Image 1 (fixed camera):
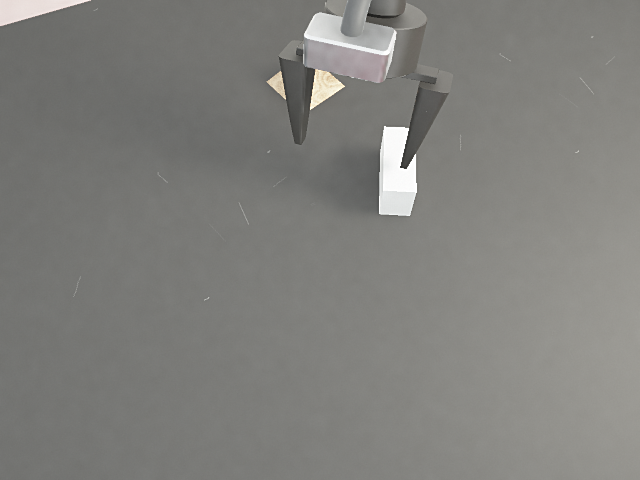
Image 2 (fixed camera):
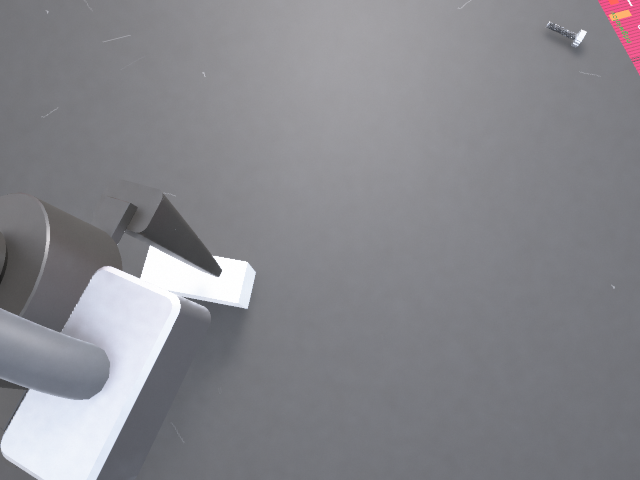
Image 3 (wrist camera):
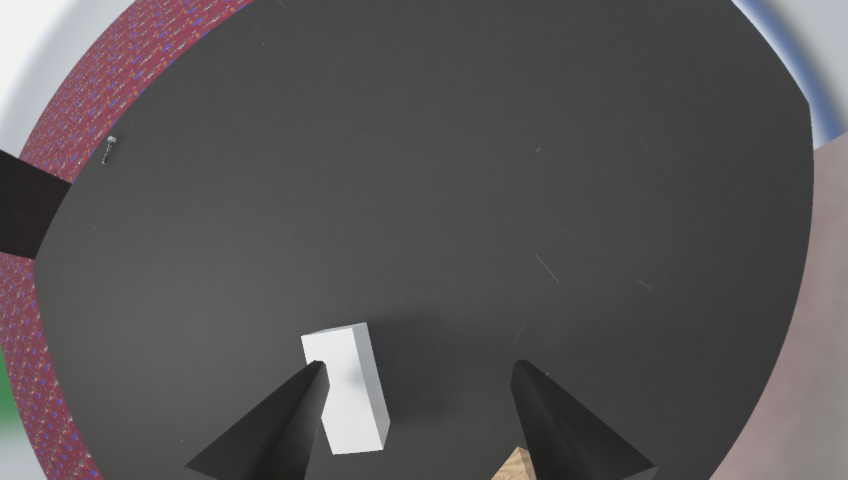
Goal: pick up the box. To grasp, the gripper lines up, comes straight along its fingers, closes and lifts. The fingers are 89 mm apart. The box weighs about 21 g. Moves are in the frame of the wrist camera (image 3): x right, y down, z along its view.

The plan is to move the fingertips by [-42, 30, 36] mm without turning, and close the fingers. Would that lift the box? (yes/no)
yes
